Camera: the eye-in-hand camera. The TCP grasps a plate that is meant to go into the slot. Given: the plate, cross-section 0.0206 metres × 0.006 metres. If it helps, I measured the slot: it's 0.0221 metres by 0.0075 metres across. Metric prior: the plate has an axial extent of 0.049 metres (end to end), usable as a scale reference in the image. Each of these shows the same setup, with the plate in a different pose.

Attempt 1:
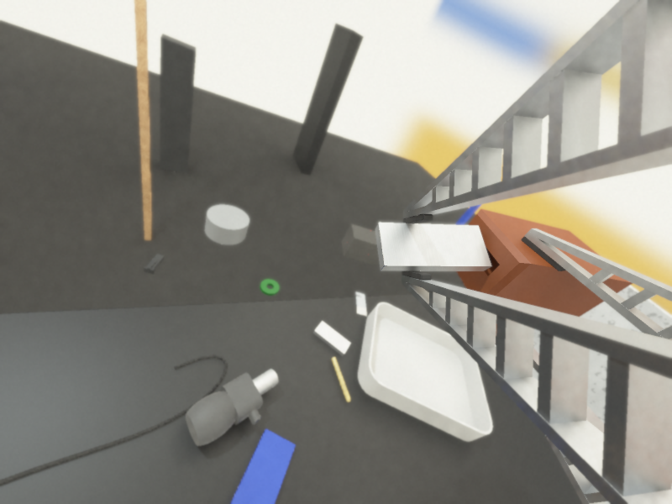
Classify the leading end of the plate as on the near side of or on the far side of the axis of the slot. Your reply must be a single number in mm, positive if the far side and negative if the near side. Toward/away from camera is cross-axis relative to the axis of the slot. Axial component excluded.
-1

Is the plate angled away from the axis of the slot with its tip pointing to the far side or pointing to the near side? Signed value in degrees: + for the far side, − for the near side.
-6.2

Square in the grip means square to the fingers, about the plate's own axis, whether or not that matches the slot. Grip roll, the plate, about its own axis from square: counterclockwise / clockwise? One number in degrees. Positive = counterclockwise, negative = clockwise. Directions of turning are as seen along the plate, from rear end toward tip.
26.7

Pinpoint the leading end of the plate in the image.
[481, 248]

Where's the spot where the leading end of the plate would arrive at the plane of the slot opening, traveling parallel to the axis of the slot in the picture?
[483, 248]

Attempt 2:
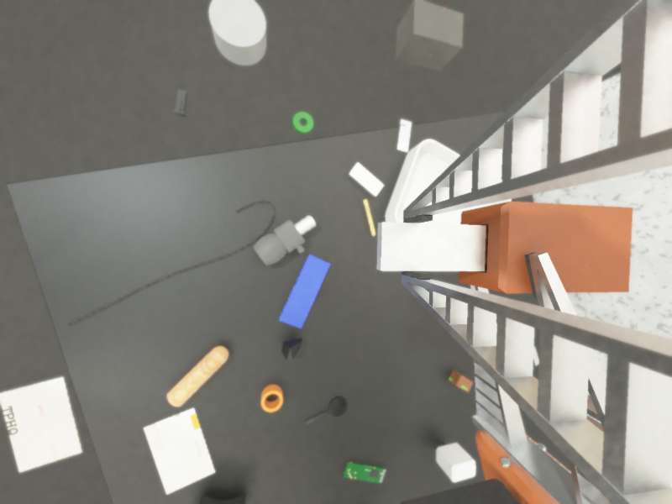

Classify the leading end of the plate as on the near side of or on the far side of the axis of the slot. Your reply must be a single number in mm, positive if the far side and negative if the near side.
0

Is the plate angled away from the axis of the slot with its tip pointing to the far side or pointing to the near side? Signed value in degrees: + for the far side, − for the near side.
0.0

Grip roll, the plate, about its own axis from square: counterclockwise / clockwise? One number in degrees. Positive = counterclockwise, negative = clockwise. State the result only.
0.0

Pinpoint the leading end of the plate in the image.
[481, 248]

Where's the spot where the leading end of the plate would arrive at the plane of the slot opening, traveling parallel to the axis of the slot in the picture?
[481, 248]
